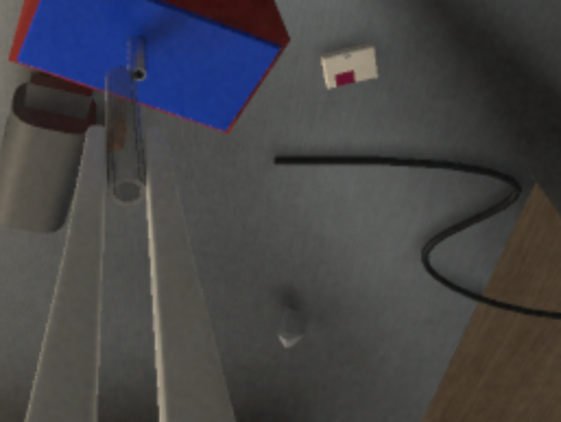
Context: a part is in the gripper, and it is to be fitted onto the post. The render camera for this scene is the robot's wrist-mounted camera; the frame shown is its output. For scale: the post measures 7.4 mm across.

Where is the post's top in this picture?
(138, 74)

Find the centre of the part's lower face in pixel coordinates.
(120, 78)

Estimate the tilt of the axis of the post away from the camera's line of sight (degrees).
35 degrees

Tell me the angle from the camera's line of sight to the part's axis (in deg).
36 degrees

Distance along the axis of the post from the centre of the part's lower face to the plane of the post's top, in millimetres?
0.5 mm

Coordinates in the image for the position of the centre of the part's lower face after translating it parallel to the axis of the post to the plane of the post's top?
(120, 77)

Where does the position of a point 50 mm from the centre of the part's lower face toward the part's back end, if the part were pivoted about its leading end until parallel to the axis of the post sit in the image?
(119, 180)

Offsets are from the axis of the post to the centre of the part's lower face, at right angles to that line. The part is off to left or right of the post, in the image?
Left

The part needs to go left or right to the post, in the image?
Right

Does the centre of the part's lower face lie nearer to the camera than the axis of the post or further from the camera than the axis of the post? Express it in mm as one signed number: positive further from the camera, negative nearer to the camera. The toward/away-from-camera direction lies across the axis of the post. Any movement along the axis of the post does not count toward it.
1.2

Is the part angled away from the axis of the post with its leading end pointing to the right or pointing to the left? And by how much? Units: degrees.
Left, 2 degrees
